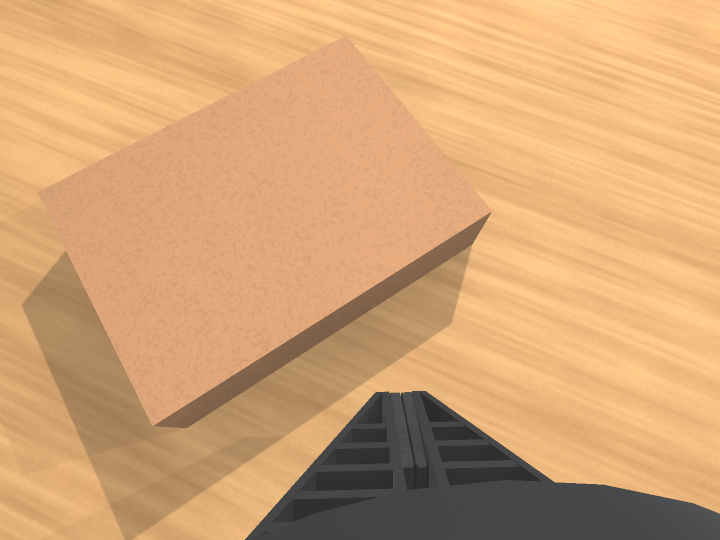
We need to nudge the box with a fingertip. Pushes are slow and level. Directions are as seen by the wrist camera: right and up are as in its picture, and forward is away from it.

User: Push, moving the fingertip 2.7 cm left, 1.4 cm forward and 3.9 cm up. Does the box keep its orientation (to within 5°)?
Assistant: Yes.
